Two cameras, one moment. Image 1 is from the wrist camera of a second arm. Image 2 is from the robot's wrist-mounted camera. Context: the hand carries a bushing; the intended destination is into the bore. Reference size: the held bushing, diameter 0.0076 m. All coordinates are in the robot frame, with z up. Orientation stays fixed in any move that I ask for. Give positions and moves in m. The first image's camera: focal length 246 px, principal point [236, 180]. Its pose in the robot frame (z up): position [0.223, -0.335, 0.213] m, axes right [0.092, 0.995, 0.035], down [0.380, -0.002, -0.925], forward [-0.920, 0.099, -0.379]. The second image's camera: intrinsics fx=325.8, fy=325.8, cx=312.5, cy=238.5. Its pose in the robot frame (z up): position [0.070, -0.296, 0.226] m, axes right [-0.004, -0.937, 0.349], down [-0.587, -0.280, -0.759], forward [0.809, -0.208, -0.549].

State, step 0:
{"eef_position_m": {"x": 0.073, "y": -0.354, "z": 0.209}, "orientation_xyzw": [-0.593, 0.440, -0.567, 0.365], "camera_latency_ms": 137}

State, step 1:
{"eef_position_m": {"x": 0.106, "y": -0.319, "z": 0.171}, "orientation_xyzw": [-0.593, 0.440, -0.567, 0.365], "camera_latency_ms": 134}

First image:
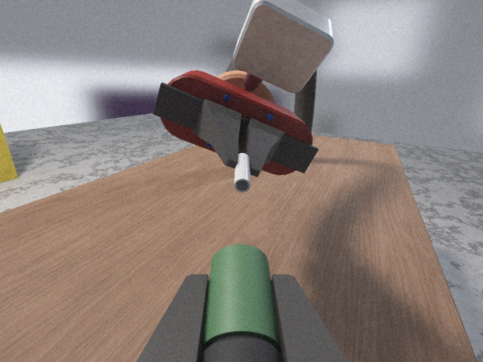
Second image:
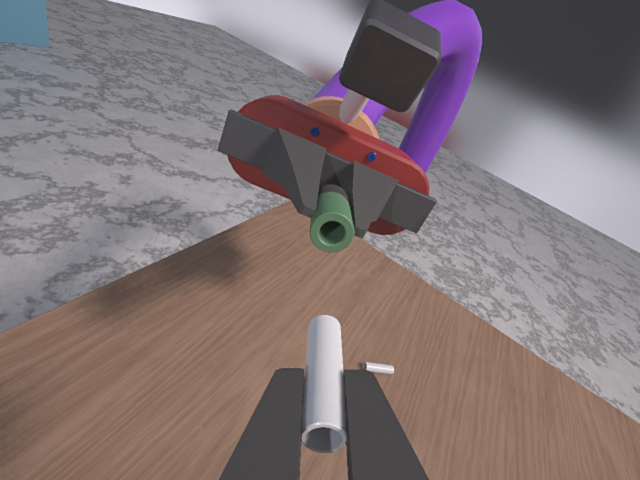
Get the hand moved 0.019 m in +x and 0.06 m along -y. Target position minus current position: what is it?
{"x": 0.019, "y": -0.060, "z": 0.000}
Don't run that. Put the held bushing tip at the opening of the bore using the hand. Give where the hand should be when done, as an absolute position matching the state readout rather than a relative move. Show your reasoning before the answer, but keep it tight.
Now at {"x": 0.106, "y": -0.319, "z": 0.171}
Move by {"x": 0.047, "y": -0.006, "z": -0.004}
x: 0.106 + 0.047 = 0.153
y: -0.319 - 0.006 = -0.325
z: 0.171 - 0.004 = 0.167
Answer: {"x": 0.153, "y": -0.325, "z": 0.167}
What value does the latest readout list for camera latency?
134 ms
